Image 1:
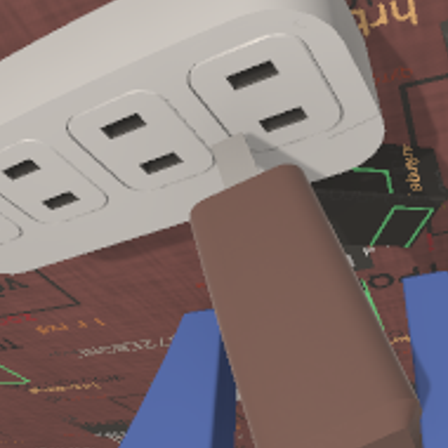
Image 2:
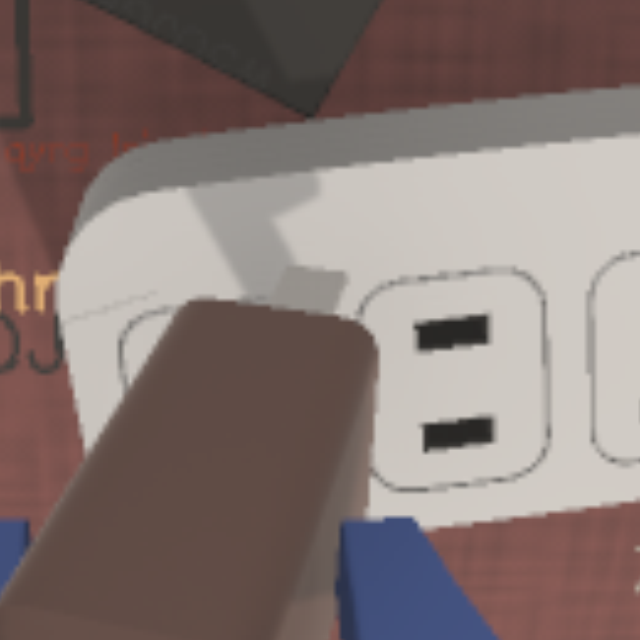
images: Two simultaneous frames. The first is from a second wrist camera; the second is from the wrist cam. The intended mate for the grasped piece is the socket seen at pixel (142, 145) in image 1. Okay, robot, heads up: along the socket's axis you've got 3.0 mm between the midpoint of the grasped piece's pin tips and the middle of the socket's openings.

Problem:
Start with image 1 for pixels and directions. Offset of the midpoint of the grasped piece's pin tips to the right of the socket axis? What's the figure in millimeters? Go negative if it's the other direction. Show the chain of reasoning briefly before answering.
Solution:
Leading end at (239, 163), socket at (142, 145)
Gap along the axis ≈ 3.0 mm
Pushed straight in, it lands at (238, 151)
Its miss has a component of 96.4 px to the right
Scale that way ≈ 5.21 px/mm
Offset = 96.4 / 5.21 = 18.5 mm
=> 18.5
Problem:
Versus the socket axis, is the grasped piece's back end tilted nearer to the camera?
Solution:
Yes
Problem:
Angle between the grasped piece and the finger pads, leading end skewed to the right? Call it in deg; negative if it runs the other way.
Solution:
-17
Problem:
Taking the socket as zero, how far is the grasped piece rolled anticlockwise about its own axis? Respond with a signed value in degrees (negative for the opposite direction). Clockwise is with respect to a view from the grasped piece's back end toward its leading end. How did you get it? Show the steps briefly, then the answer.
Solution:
Across its leading end, its midline runs from (224, 170) to (254, 157)
Matched to the socket, that would run from (225, 172) to (253, 155)
So it's rolled about 9° clockwise
=> -9
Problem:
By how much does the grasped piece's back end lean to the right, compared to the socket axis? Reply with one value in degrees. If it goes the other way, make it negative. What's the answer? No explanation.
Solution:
11
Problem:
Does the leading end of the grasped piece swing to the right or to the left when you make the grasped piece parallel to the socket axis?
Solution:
Right
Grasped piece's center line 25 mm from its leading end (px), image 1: (275, 258)
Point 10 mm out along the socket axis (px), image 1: (138, 188)
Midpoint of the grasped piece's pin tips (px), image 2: (315, 324)
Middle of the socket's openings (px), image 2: (456, 384)
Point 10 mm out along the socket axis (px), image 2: (471, 424)
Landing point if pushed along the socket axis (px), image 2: (313, 314)
